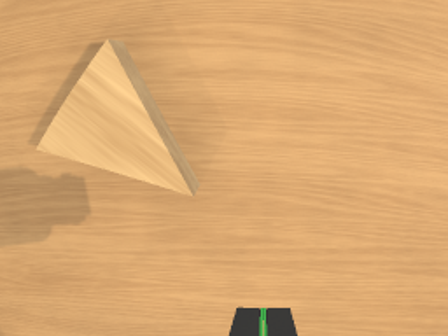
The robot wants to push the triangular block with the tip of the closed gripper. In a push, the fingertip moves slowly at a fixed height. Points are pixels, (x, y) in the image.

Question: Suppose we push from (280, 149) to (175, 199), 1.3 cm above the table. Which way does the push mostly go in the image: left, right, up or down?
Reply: left

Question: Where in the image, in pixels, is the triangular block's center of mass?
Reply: (115, 124)

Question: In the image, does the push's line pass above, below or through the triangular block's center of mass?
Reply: Below it

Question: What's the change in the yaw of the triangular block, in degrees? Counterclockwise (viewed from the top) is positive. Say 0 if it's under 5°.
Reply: -23
